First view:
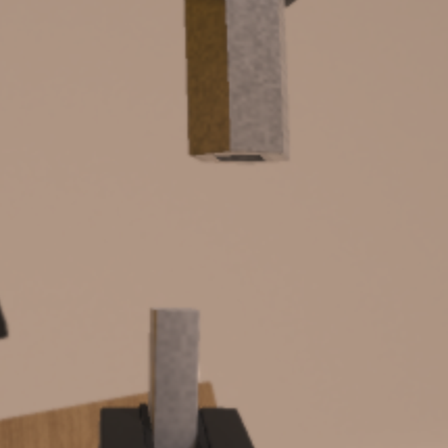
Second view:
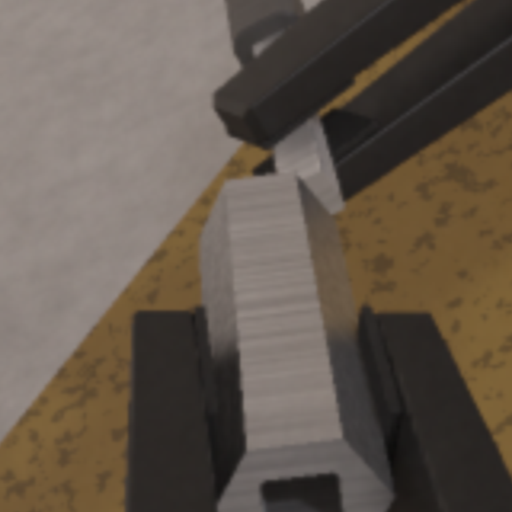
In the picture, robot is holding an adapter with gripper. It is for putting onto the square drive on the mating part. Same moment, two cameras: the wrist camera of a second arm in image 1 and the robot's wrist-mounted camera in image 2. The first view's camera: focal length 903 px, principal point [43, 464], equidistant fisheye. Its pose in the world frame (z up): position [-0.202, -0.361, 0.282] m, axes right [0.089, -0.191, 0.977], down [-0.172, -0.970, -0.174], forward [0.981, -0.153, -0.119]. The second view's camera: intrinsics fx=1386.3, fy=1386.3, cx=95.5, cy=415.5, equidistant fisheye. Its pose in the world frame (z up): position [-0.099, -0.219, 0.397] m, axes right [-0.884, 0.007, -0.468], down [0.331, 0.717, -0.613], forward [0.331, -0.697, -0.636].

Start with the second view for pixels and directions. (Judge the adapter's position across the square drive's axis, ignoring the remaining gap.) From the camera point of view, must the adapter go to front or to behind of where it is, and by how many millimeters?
To behind, 8.3 mm
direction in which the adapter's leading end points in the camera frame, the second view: [0.04, -0.58, 0.81]
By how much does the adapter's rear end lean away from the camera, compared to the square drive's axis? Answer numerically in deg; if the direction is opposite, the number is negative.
1
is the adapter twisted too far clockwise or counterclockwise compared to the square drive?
clockwise
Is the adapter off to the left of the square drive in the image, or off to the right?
It's off to the left.
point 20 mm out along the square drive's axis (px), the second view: [330, 273]
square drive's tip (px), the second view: [312, 199]
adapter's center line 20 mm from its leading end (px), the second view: [279, 320]
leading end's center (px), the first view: [240, 158]
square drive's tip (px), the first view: [174, 309]
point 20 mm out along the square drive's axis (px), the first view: [175, 166]
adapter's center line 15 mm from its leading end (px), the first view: [237, 57]
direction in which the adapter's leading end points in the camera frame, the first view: [0.02, 0.98, 0.21]
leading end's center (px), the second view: [267, 228]
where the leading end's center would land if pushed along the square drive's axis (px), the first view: [238, 309]
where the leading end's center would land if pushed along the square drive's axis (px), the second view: [254, 151]
